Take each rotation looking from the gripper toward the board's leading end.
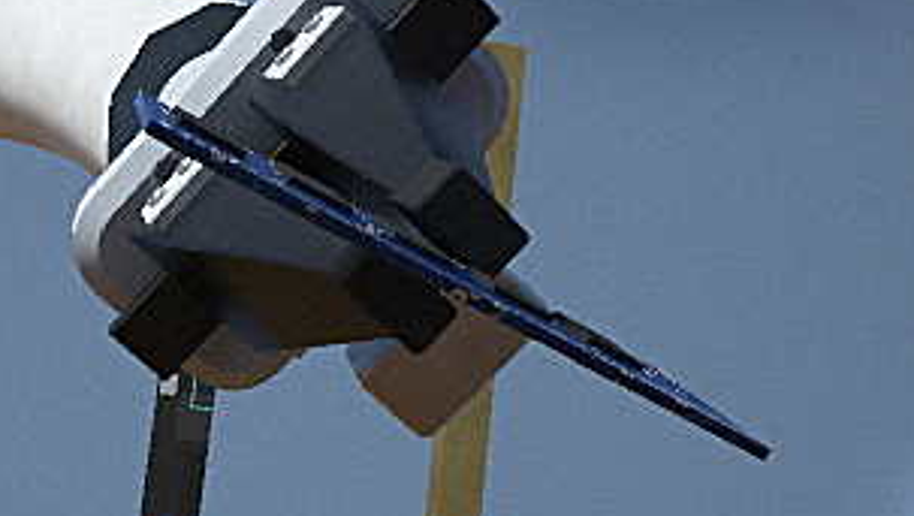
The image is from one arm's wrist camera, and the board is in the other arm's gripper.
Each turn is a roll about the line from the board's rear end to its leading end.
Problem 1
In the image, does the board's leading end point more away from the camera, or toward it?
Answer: Toward
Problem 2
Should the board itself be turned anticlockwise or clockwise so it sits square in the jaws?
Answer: Anticlockwise
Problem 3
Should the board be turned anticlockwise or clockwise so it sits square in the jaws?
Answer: Anticlockwise
